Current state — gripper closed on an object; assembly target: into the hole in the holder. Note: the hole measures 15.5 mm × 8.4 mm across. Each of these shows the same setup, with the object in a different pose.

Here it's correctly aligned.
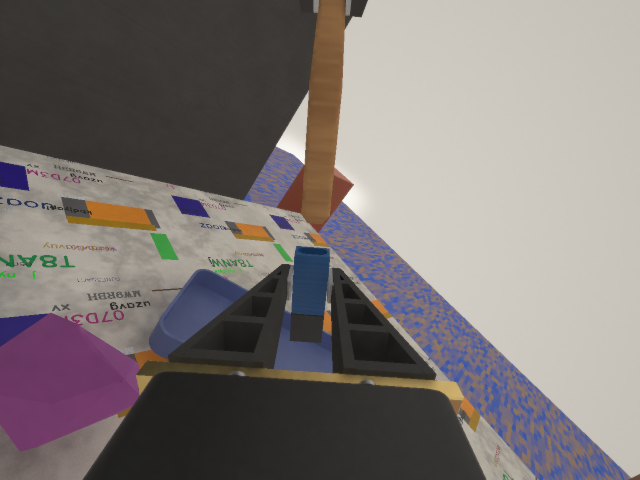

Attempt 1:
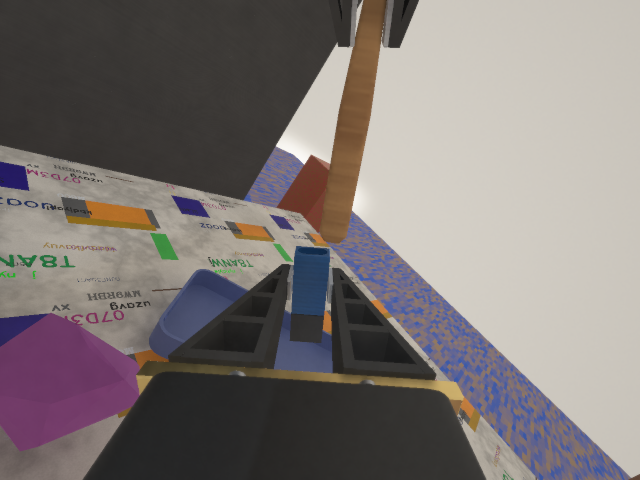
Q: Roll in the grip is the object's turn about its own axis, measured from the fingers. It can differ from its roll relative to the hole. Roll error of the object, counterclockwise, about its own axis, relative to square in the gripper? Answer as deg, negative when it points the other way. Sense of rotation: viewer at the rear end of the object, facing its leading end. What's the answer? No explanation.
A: -1
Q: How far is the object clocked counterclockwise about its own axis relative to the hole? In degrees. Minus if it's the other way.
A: -5
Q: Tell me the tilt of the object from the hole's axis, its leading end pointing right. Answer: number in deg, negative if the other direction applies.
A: -4

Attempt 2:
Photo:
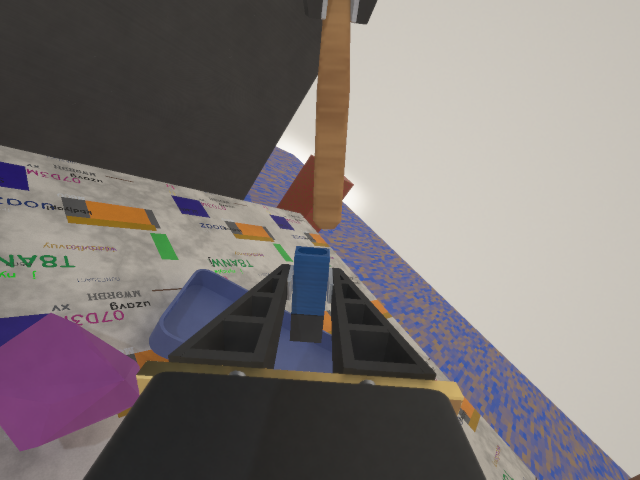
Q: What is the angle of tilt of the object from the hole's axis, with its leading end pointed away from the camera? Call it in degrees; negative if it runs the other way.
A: 0
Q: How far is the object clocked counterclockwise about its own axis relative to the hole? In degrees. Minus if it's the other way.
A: -3
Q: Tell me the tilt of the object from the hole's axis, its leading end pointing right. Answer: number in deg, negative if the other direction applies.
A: 3

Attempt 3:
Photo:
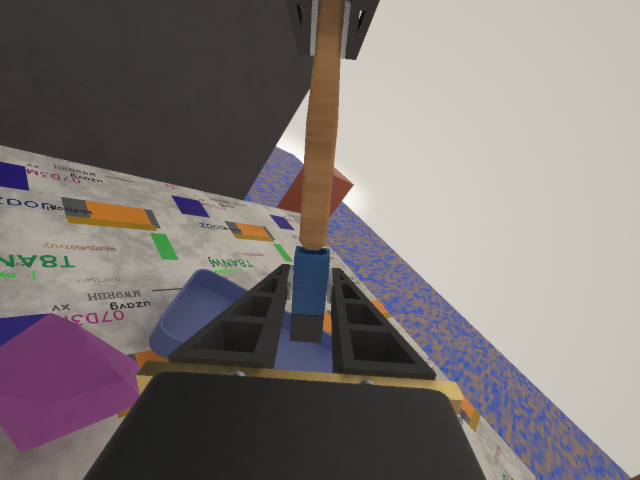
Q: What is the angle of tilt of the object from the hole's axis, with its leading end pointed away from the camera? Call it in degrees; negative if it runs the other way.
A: 0
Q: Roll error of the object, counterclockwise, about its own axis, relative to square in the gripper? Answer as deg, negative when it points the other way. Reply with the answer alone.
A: 0
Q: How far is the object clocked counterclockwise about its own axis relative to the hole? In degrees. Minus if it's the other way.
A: 0
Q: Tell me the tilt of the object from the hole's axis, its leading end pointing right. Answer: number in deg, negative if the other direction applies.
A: 0

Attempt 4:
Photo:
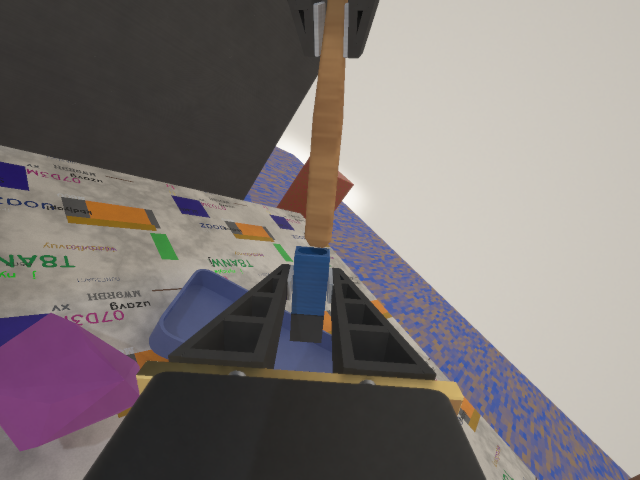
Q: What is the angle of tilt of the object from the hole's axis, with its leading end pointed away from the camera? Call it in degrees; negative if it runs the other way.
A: -4
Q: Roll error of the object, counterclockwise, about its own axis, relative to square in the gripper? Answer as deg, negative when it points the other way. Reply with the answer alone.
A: 2
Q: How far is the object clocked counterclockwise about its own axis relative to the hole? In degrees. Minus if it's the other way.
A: -13

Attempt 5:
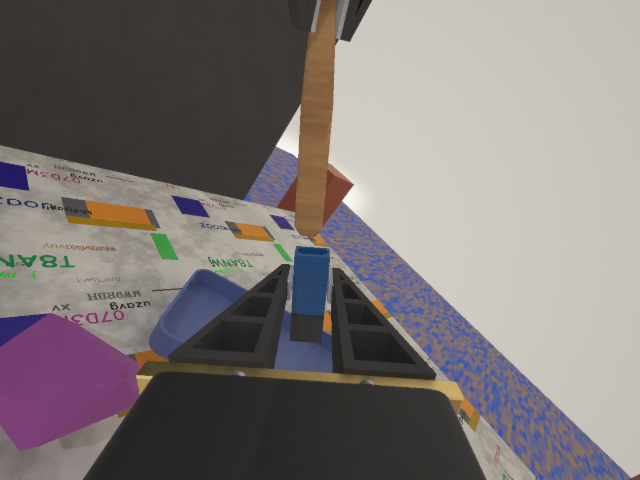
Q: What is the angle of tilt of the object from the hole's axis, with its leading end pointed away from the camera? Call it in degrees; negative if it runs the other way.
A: 0
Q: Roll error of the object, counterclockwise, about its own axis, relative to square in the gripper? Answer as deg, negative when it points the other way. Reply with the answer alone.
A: -32
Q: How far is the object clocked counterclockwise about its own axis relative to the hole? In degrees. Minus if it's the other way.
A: -5
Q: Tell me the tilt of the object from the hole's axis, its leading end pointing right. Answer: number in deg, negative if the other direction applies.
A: 0

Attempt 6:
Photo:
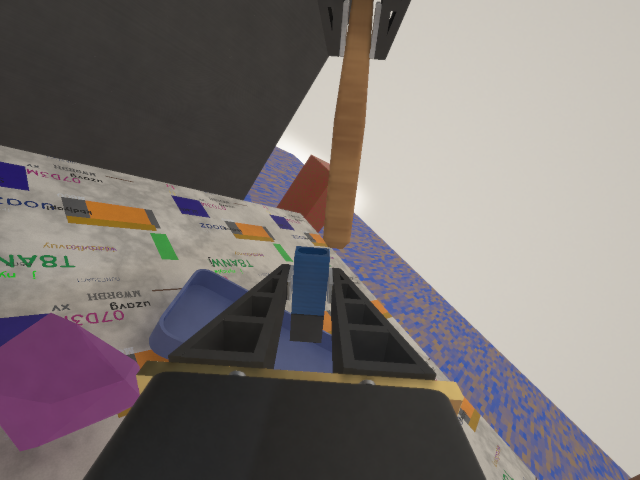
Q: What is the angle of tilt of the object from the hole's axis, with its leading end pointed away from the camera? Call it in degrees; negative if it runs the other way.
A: 0
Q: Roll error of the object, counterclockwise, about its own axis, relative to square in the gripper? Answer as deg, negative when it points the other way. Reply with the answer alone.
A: 0
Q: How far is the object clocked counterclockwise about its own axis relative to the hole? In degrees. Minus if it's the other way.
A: -5
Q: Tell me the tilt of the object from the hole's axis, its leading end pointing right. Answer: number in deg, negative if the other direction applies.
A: 0

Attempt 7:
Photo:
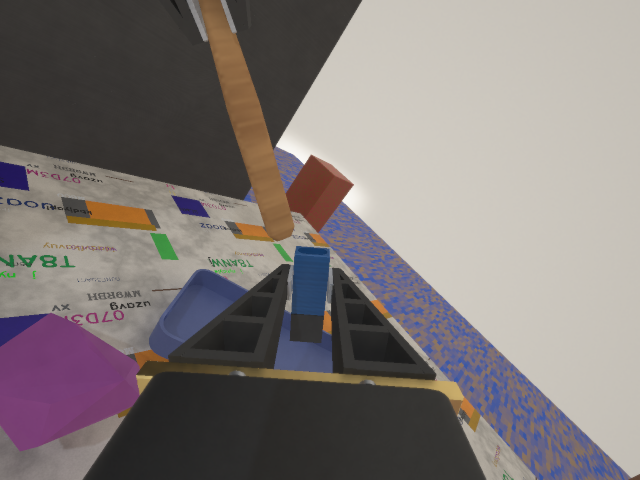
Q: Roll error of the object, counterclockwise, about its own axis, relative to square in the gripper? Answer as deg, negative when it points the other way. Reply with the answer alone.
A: 30
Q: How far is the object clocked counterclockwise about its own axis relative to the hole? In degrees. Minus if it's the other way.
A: 30
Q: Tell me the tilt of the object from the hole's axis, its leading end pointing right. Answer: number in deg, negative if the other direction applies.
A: 18
